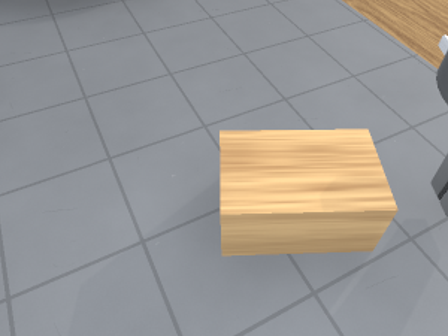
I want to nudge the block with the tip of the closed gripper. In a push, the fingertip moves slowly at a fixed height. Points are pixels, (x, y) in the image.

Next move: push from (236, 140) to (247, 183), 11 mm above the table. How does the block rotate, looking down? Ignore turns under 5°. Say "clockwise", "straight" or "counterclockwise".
counterclockwise
